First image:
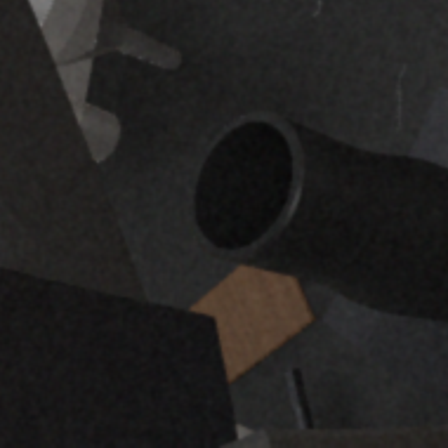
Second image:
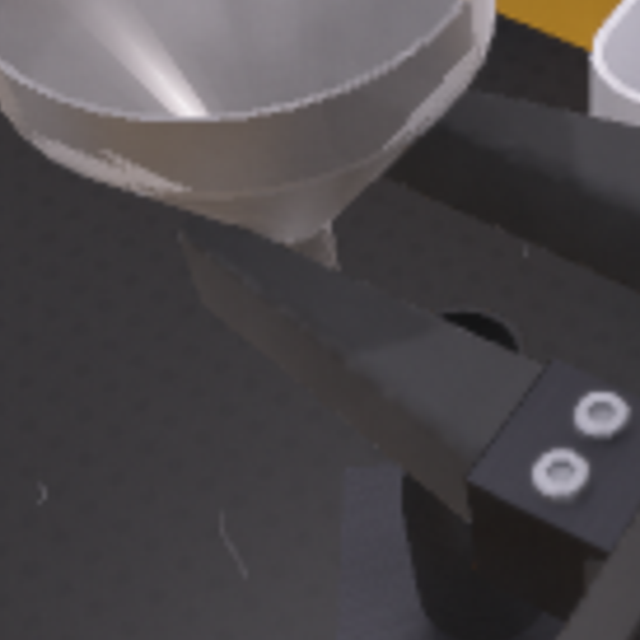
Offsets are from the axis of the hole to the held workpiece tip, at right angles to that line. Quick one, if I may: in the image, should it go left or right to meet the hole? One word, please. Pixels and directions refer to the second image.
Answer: right

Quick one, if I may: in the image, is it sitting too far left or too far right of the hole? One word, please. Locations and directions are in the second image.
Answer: left

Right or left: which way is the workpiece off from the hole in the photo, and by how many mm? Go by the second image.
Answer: Left, 18.9 mm
